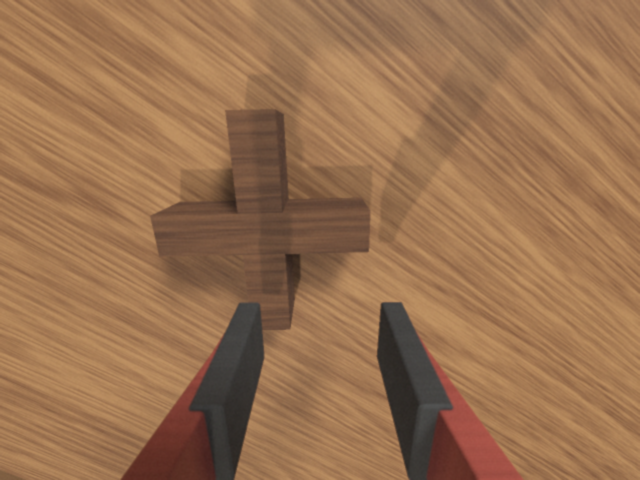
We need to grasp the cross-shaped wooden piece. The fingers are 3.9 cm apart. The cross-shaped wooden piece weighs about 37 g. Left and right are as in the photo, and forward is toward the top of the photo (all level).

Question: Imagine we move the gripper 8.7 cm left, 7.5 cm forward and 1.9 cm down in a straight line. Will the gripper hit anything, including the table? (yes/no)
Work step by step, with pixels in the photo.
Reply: Path of the gripper's tip: (320, 330) to (40, 93)
Height above the table: 4.7 cm to 2.8 cm
Nothing is in the way.
Answer: no
